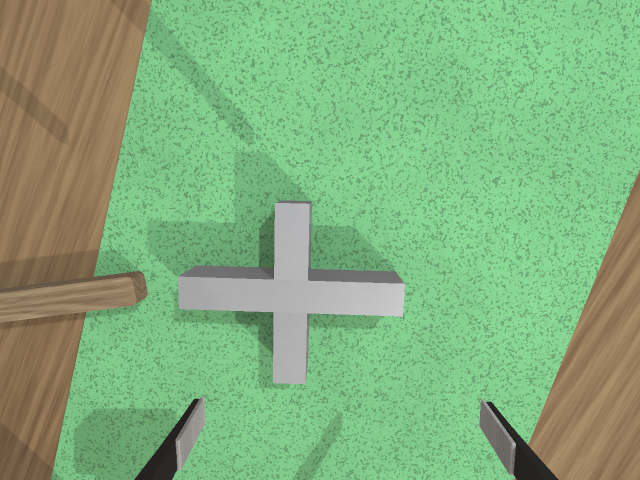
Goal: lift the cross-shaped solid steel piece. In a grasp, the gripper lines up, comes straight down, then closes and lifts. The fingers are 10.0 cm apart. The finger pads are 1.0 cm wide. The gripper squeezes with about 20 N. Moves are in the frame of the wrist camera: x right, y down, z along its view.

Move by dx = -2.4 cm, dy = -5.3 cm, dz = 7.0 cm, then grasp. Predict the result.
The fingers miss it, and close on air.
